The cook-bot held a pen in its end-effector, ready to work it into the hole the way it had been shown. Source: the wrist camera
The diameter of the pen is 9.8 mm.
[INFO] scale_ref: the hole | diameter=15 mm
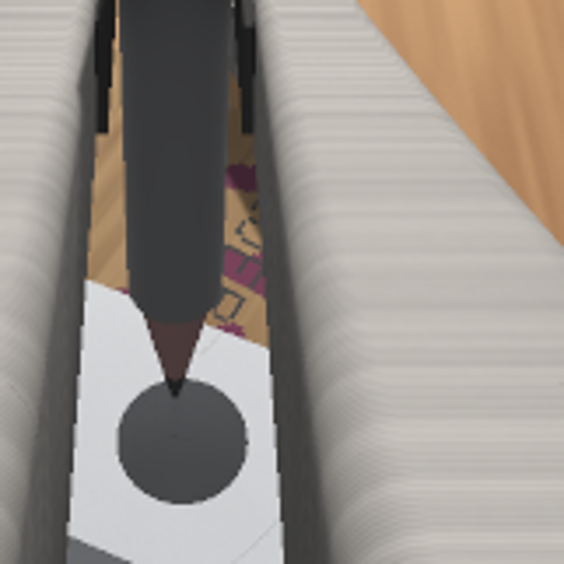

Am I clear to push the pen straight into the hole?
Yes. It's lined up and straight, so slide it straight in.
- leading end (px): (175, 393)
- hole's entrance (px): (182, 439)
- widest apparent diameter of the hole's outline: 131 px
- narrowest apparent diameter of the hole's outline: 125 px
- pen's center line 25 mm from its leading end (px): (175, 263)

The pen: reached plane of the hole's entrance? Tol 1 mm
no
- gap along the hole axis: 9.8 mm
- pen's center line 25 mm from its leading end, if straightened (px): (174, 263)
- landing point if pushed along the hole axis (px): (175, 438)
